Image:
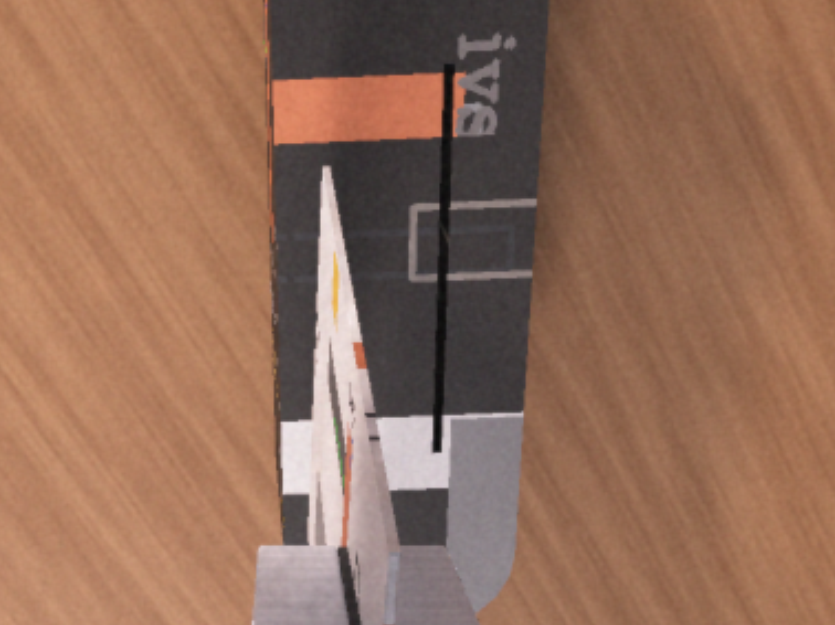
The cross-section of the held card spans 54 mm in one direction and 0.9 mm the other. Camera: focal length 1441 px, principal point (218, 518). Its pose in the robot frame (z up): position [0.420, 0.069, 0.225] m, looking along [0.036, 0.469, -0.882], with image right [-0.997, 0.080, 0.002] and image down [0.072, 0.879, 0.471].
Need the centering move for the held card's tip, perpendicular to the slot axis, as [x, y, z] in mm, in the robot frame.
[-17.8, -8.7, 0.0]

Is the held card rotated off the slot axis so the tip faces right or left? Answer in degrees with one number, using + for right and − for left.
2

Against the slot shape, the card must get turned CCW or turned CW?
CCW

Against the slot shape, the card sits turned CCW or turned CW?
CW

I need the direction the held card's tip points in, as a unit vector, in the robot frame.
[-0.01, -0.07, -1.00]

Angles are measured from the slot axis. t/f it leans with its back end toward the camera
false

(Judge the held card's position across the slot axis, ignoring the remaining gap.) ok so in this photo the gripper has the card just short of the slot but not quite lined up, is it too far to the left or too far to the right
too far to the left

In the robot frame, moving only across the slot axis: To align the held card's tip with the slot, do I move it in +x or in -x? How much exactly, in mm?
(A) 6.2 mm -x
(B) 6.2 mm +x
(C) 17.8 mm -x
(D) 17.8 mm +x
C

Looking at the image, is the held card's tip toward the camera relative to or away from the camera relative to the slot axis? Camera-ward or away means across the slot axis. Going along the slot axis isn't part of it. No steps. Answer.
away

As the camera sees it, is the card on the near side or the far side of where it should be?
the far side

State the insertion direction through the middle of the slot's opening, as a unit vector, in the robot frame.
[0.00, 0.00, -1.00]

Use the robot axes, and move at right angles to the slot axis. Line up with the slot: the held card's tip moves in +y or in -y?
-y

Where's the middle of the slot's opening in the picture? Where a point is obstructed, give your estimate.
(442, 271)

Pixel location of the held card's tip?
(318, 363)

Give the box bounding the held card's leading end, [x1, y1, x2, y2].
[308, 177, 329, 525]

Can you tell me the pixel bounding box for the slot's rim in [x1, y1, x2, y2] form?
[432, 70, 454, 447]

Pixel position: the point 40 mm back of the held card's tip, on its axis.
(337, 525)

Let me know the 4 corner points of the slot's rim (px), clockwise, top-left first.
(443, 71), (454, 70), (442, 447), (432, 447)

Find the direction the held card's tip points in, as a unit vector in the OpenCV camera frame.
[0.00, -0.54, 0.84]

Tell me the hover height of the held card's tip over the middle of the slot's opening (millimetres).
8.2 mm

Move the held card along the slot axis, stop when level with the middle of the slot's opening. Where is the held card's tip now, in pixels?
(314, 341)

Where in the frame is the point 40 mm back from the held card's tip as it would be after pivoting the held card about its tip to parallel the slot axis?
(340, 501)
